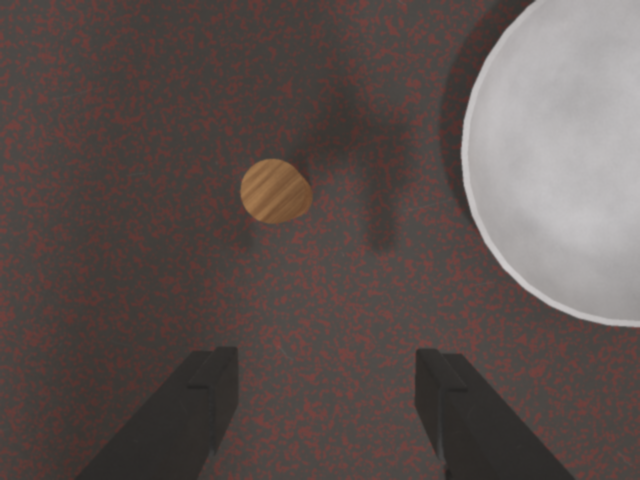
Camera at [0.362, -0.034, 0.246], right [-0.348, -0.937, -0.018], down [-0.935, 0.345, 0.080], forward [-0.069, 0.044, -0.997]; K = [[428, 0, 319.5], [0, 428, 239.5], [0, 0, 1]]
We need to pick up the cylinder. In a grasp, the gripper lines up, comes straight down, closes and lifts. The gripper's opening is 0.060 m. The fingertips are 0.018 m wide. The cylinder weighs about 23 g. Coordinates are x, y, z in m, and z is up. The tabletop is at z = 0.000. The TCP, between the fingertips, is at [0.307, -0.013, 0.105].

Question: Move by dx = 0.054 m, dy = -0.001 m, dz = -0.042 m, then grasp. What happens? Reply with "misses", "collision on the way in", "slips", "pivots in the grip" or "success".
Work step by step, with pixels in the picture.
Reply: Open fingertips: [216, 221] and [356, 222]
Their height above the table: 0.062 m
Way in: clear.
The fingers overlap it by 0.023 m from their tips.
Width at the pads: 0.022 m
Once gripped, the pads press on it about 20° from head-on.
Weight: about 23 g
Center of mass: [284, 194], 0.009 m horizontally from the middle of where it's gripped
The pads can hold that.
Answer: success

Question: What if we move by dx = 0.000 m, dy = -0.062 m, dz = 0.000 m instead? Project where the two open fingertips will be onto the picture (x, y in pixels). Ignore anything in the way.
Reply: [410, 314] and [591, 316]

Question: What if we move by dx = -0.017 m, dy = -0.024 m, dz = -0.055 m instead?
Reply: [324, 345] and [452, 347]

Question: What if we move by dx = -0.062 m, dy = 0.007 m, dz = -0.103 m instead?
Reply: [301, 406] and [402, 407]
